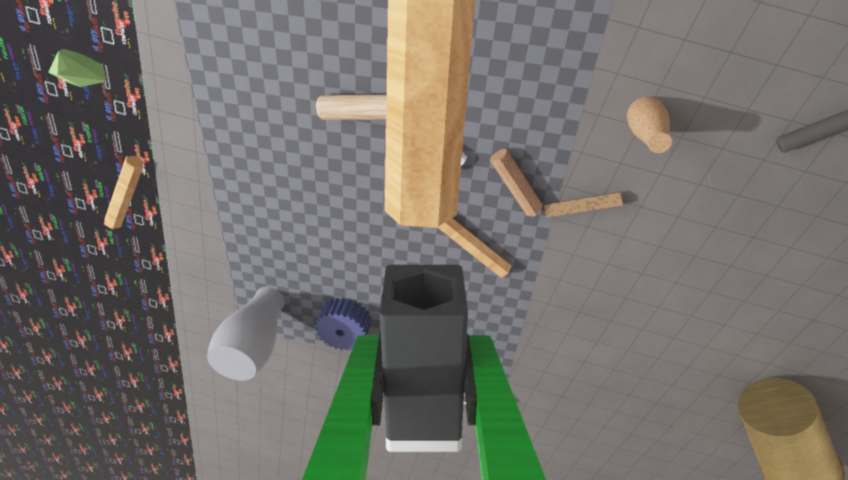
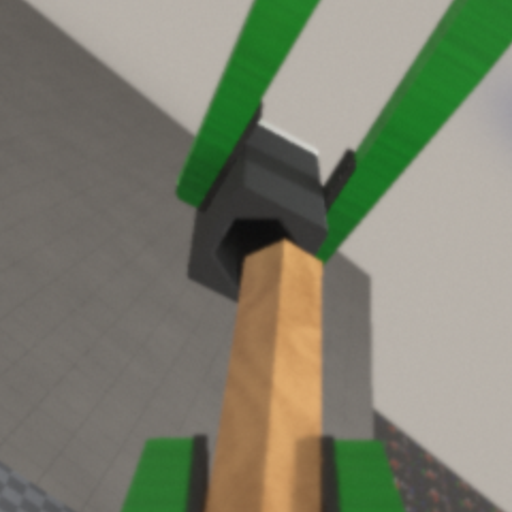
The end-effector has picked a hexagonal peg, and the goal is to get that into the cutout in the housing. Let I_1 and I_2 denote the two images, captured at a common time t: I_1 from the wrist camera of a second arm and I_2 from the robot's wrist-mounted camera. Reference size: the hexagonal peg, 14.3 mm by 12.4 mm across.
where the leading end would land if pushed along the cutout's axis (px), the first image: (420, 307)
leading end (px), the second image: (282, 278)
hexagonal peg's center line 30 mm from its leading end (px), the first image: (428, 54)
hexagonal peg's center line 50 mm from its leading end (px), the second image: (267, 461)
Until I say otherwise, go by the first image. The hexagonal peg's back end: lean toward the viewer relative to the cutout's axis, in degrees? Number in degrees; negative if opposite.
-1
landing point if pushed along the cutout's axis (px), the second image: (280, 222)
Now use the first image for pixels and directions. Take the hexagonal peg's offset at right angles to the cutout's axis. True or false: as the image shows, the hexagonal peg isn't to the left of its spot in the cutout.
False
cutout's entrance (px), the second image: (256, 254)
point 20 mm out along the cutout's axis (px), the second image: (256, 305)
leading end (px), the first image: (420, 214)
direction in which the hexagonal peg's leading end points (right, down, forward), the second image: [0.05, -0.43, 0.90]
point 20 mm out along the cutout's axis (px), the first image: (423, 209)
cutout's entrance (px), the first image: (423, 288)
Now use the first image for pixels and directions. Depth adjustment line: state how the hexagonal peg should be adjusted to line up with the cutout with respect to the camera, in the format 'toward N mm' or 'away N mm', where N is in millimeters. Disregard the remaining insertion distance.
away 7.7 mm
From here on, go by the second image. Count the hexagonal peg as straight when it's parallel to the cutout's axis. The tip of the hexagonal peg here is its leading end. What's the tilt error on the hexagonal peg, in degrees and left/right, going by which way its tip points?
3° right
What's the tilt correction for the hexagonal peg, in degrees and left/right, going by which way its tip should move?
3° left
